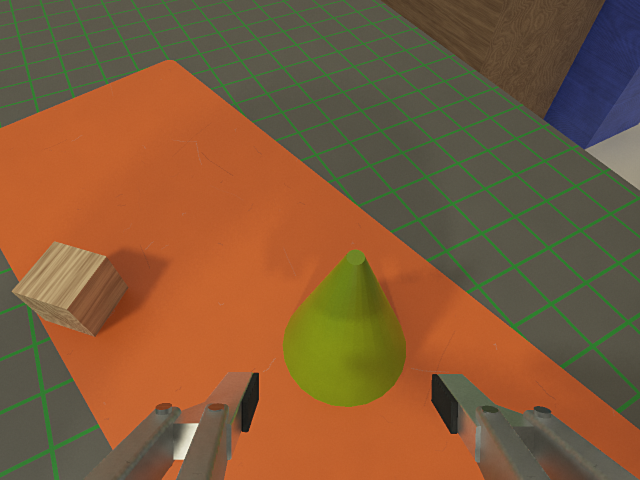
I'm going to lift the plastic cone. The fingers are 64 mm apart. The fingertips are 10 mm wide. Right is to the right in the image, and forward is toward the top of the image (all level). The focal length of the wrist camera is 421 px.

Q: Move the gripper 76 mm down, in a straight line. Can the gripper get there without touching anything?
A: Yes

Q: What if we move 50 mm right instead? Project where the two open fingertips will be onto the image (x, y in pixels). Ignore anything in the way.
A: [392, 385] and [564, 387]

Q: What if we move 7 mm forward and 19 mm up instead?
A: [254, 348] and [440, 349]
